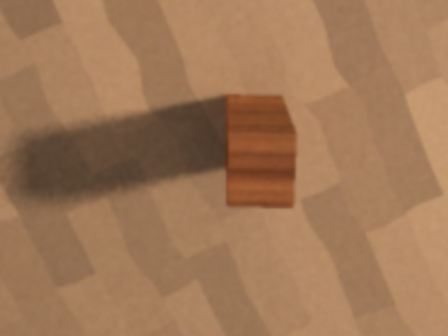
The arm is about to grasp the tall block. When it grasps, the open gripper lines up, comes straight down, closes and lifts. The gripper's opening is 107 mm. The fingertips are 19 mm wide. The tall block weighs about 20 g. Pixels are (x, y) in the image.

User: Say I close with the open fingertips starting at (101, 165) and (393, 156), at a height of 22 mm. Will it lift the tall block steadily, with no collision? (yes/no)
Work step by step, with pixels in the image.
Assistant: Way in: clear.
The fingers overlap it by 40 mm from their tips.
Width at the pads: 21 mm
Once gripped, the pads press on it head-on.
Weight: about 20 g
Center of mass: (257, 146), 8 mm horizontally from the middle of where it's gripped
The pads can hold that.
Answer: yes
